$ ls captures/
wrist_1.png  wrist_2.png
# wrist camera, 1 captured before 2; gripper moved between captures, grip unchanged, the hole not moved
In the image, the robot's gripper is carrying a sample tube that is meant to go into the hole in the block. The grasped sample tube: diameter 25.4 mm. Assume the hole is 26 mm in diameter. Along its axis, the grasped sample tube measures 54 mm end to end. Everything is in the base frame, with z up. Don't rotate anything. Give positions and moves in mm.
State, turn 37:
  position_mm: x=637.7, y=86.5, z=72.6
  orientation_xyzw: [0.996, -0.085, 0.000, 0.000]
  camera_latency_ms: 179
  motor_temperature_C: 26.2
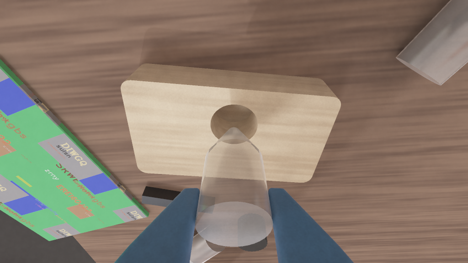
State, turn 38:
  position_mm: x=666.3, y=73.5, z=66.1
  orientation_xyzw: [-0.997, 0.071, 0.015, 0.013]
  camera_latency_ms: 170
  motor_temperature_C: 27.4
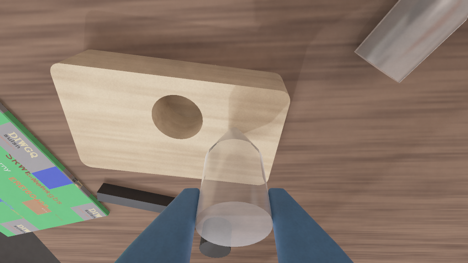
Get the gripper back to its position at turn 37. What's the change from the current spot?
x=-28.6, y=13.0, z=6.5
